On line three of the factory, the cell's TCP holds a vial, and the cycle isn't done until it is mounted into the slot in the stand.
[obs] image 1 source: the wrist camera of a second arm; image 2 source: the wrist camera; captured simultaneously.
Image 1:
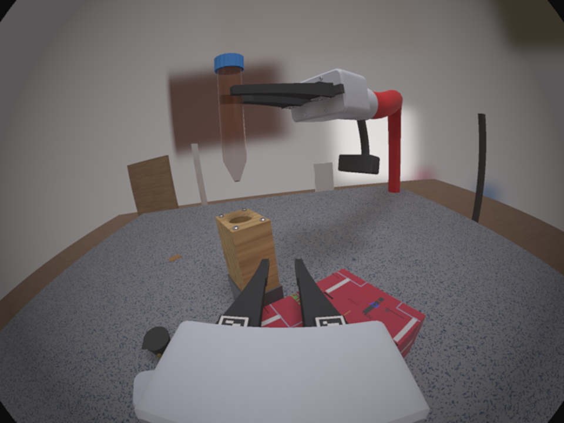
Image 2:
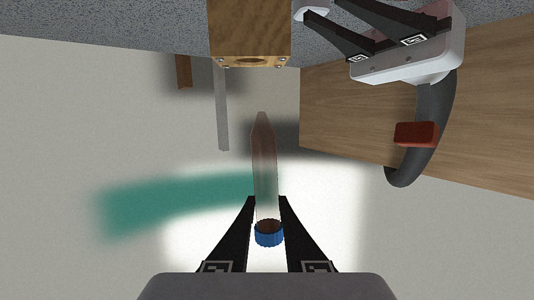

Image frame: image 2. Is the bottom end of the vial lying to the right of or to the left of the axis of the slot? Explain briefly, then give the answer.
Leading end at (261, 111), slot at (250, 62)
Gap along the axis ≈ 38.6 mm
Pushed straight in, it lands at (260, 61)
Its miss has a component of 9.4 px to the right
Scale that way ≈ 1.26 px/mm
Offset = 9.4 / 1.26 = 7.5 mm
=> right
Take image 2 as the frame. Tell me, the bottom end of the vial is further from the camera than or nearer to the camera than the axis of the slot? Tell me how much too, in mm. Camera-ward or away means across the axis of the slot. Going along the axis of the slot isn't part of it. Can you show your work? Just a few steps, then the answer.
Image 2: leading end at (261, 111), slot at (250, 62)
Image 1: leading end at (237, 181), slot at (240, 218)
Let g be the gap along the axis, d the offset away from image 2's camera, and s the offset to the right in image 2
s ≈ 7.4 mm
In image 2 it looks 37.7 mm out along the axis: 0.98 g + 0.2 d = 37.7
In image 1 it looks 3.0 mm across the axis (right is positive): -0.95 d + 0.32 s = 3.0
Solving: g = 38.6 mm, d = -0.7 mm
=> nearer, 0.7 mm
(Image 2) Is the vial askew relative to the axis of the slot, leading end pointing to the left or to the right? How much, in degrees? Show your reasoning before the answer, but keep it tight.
Leading end at (261, 111)
50 mm back along its center line: (264, 169)
If it were straight, that would be at (262, 168)
The difference has a component of 2.2 px to the right
At about 1.13 px/mm, that's 2.2 / 1.13 = 1.9 mm
Its rear end leans asin(1.9 / 50) = 2° that way, so its leading end points to the left
=> left, 2°
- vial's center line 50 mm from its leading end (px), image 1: (232, 127)
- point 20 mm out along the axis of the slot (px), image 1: (236, 199)
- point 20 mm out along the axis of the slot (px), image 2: (251, 88)
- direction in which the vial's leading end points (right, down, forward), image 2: [-0.06, -0.98, -0.19]
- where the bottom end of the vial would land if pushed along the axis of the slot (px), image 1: (243, 220)
